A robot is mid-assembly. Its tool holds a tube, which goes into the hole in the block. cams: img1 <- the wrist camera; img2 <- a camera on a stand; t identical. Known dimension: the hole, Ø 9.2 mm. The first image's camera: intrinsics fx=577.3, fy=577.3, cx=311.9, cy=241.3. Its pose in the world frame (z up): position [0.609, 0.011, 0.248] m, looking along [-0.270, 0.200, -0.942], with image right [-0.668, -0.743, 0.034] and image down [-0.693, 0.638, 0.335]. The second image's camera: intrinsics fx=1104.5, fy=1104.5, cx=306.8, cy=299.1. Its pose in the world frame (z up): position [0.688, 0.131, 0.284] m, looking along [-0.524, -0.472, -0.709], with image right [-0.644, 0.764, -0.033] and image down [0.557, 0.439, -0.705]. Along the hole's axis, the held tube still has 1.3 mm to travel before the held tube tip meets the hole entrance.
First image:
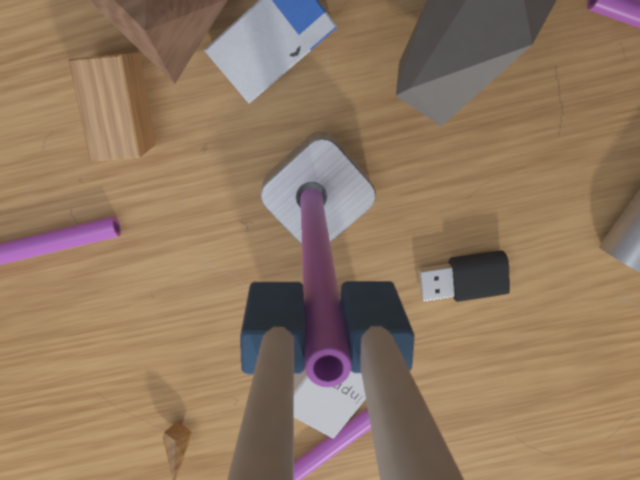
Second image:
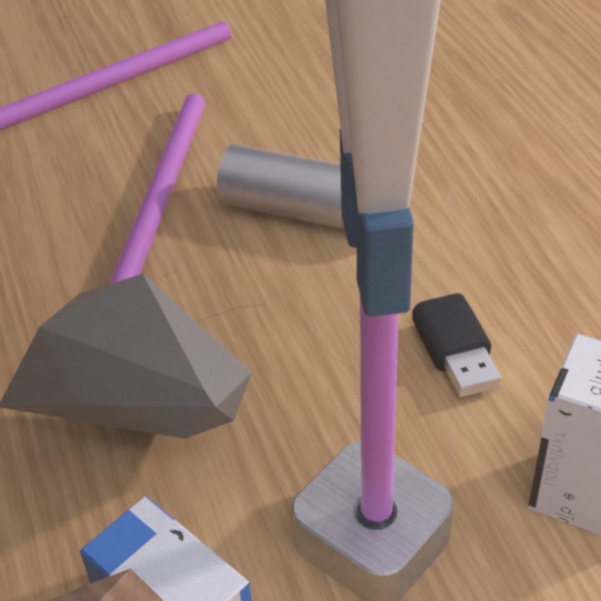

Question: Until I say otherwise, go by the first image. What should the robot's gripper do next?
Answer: It's lined up and straight, so slide it straight in.
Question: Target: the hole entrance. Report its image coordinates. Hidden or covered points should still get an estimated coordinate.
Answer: (311, 197)
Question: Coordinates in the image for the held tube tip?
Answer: (311, 199)
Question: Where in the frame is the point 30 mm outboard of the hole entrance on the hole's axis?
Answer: (314, 224)
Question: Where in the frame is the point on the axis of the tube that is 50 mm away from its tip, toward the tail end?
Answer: (316, 250)
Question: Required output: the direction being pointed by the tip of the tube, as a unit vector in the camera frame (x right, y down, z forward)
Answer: [-0.03, -0.33, 0.94]
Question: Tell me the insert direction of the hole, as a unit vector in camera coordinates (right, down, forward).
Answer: [-0.03, -0.33, 0.94]
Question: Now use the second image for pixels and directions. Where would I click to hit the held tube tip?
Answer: (376, 507)
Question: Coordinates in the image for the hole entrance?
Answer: (375, 511)
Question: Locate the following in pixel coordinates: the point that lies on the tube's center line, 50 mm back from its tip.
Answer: (378, 371)
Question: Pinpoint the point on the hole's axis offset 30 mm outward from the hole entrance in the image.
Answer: (376, 434)
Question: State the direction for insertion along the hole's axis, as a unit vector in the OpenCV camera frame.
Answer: [0.03, 0.70, 0.71]
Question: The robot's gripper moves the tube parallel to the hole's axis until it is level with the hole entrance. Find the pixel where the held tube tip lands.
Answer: (376, 511)
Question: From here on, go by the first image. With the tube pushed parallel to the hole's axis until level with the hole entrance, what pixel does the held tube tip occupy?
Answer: (311, 198)
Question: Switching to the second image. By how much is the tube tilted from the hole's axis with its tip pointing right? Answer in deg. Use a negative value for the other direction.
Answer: 0.3
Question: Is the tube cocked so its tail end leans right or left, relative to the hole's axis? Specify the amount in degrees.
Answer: left, 0.3°
